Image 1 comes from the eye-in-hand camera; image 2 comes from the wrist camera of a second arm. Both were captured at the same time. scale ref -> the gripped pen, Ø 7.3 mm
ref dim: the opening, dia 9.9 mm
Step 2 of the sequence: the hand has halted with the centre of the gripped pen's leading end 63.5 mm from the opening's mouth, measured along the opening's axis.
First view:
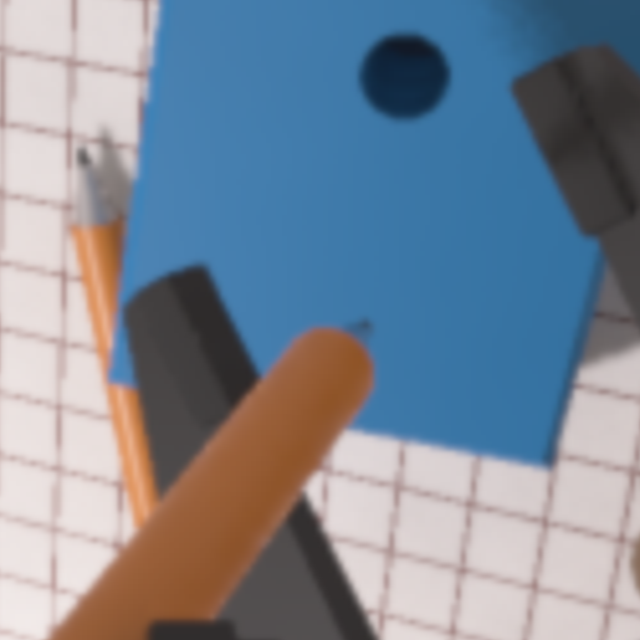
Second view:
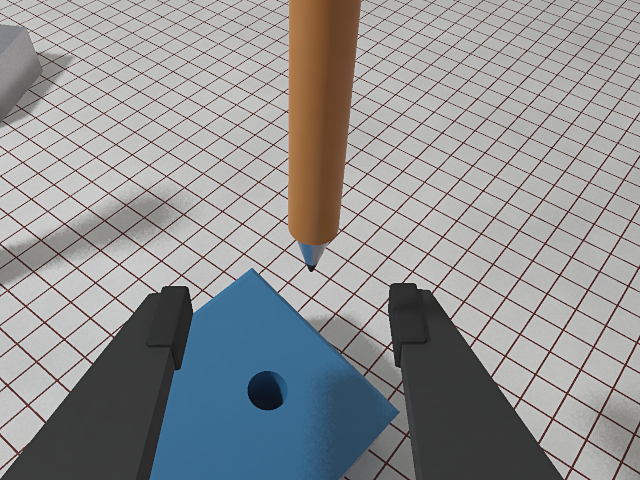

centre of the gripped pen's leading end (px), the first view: x=365, y=324
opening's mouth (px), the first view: x=404, y=76
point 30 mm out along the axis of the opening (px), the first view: x=384, y=171
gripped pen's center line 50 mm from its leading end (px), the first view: x=146, y=611
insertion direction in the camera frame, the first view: [0.17, -0.47, 0.87]
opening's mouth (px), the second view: x=267, y=390
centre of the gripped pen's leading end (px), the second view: x=311, y=270
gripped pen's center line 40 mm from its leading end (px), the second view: x=322, y=42
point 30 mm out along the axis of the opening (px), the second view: x=283, y=343
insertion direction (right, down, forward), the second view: [-0.18, 0.52, 0.84]
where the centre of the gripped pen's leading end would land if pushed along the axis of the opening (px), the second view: x=267, y=395
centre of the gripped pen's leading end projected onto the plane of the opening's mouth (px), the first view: x=411, y=85
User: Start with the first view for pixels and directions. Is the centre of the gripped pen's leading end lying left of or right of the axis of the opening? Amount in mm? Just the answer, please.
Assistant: right, 1.0 mm
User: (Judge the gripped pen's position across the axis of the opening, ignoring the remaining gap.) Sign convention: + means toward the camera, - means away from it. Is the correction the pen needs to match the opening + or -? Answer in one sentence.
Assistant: The correction is +.
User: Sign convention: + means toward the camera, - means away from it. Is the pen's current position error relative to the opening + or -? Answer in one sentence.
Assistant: The error is -.
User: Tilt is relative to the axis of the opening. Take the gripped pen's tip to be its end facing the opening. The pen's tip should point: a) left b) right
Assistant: a
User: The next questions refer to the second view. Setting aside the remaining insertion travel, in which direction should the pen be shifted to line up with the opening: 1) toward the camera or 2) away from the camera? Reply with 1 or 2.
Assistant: 2
